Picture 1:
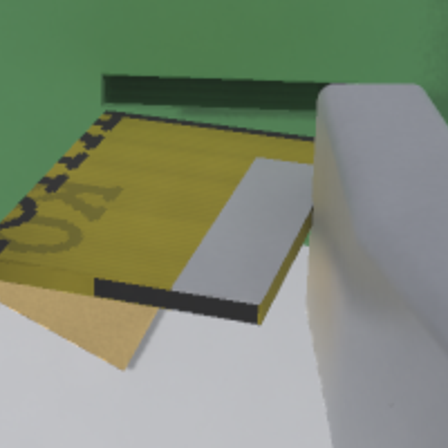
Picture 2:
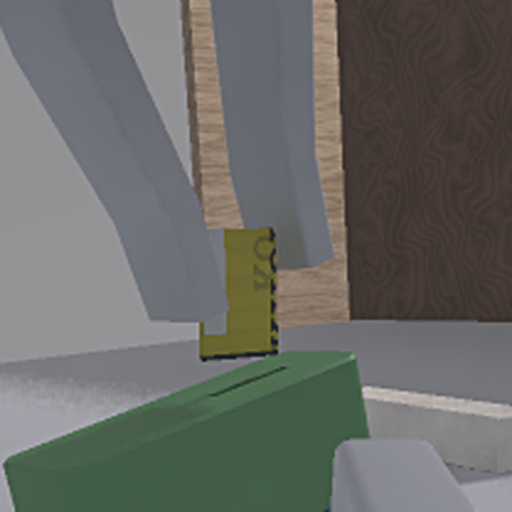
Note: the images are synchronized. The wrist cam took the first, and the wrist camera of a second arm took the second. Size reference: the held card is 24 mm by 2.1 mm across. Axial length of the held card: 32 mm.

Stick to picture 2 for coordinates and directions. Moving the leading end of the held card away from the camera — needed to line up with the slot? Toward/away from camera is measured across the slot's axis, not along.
no
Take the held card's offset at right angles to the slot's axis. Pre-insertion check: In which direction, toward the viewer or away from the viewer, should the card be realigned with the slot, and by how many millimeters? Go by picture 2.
Toward the viewer, 1 mm
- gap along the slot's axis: 6 mm
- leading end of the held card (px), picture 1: (223, 134)
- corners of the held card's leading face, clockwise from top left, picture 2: (200, 361), (272, 355), (278, 355), (205, 361)
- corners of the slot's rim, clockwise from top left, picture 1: (103, 75), (354, 84), (352, 113), (103, 104)
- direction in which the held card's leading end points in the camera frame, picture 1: [0.33, -0.42, 0.84]
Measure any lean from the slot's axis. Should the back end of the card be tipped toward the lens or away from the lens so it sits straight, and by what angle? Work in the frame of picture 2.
Toward the lens, 8°
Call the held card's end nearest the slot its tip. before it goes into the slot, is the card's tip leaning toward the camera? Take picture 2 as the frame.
yes
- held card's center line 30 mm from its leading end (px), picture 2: (236, 236)
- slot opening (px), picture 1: (227, 94)
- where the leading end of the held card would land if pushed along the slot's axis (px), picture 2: (244, 381)
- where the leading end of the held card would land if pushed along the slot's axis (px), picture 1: (226, 110)
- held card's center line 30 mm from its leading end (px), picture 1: (119, 277)
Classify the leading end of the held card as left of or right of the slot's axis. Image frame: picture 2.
left
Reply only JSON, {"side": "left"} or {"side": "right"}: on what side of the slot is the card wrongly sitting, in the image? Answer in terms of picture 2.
{"side": "left"}
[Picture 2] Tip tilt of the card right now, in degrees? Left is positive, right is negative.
+10°
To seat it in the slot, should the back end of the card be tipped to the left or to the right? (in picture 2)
left
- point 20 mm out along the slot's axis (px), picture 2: (233, 304)
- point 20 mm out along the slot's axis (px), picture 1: (215, 180)
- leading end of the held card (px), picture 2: (239, 358)
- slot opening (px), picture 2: (248, 381)
